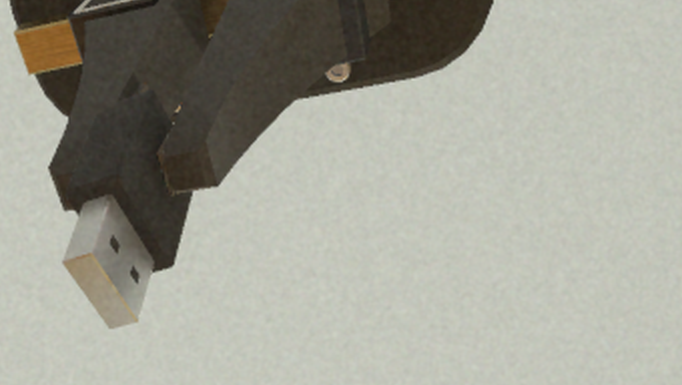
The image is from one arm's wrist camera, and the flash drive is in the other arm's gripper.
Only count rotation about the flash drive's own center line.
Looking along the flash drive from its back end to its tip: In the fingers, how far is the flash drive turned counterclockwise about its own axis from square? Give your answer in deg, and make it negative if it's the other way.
-9
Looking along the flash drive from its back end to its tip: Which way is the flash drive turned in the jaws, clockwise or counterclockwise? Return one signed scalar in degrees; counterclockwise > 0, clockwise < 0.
-9
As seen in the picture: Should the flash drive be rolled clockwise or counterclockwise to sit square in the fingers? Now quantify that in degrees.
clockwise, 9°
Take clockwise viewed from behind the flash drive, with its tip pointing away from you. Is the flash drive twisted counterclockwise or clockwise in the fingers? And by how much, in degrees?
clockwise, 9°
